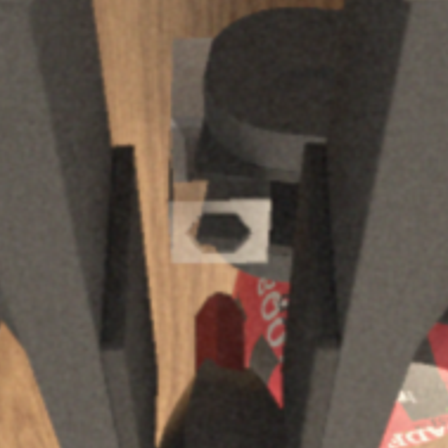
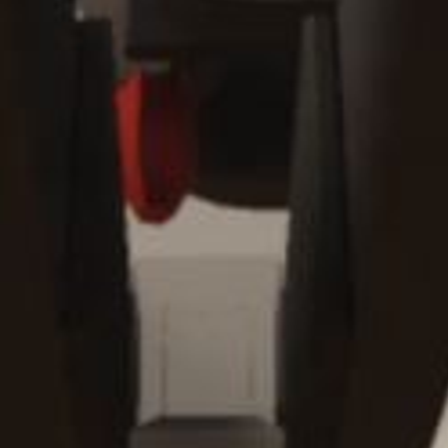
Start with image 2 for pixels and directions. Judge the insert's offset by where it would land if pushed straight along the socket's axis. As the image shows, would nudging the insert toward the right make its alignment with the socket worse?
No
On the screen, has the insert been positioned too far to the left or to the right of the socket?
It has been positioned too far to the left.
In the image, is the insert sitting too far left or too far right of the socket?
Left
